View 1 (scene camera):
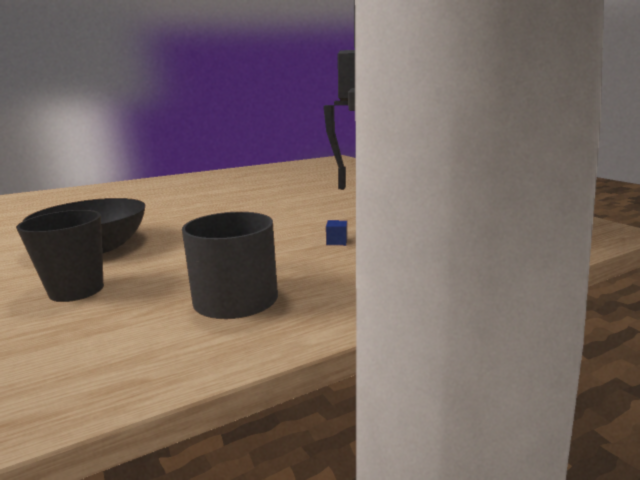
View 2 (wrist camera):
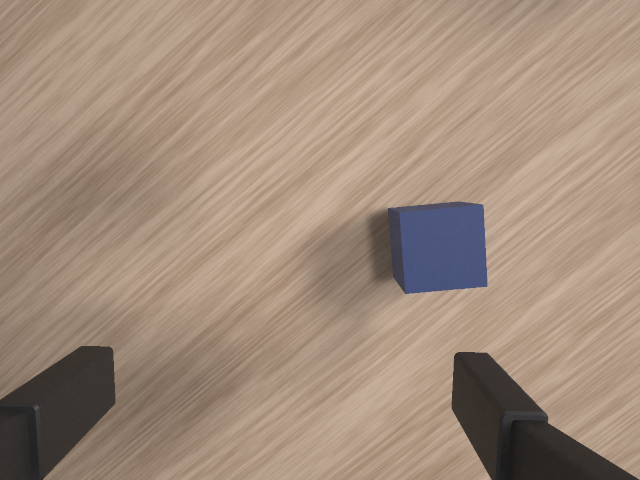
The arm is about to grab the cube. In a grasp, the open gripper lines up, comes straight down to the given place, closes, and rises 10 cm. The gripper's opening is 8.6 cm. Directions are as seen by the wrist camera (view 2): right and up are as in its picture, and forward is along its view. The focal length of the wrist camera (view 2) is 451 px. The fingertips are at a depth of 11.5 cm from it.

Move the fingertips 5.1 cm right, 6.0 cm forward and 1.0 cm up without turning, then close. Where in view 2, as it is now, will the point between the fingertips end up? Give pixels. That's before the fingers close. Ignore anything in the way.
[428, 305]

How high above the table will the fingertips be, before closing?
1.1 cm

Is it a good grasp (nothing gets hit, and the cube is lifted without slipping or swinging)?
No.
